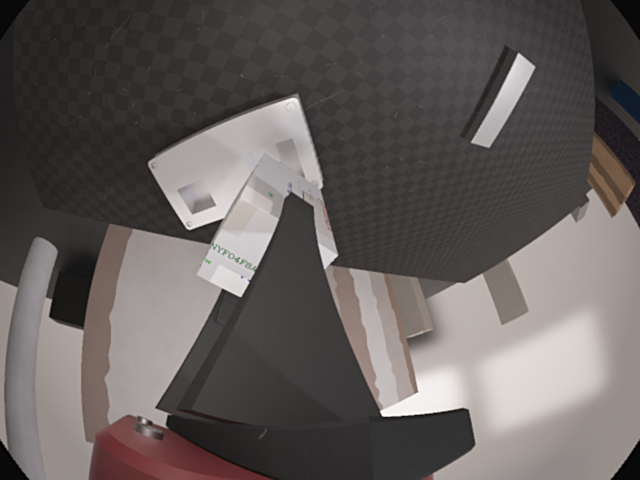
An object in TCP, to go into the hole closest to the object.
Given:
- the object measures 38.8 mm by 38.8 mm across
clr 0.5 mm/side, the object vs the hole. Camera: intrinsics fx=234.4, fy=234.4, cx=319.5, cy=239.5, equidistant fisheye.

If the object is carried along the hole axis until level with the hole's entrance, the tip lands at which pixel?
(279, 167)
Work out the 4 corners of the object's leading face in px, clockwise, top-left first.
(265, 151), (320, 189), (283, 234), (231, 203)
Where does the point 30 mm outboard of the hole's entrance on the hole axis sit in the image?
(271, 186)
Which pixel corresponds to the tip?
(274, 196)
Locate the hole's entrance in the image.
(275, 169)
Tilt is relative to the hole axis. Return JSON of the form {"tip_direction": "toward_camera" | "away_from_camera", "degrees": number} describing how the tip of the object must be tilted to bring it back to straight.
{"tip_direction": "toward_camera", "degrees": 7}
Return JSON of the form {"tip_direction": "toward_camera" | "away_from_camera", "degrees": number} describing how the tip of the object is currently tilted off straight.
{"tip_direction": "away_from_camera", "degrees": 7}
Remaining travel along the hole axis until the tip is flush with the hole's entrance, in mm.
45 mm
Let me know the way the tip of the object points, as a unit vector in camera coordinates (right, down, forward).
[-0.10, -0.55, 0.83]
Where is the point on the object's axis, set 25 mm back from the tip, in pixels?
(270, 215)
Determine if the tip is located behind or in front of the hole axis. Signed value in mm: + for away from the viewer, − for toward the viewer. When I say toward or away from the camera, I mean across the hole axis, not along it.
-2
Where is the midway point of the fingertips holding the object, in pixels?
(266, 238)
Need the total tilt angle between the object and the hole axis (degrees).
7
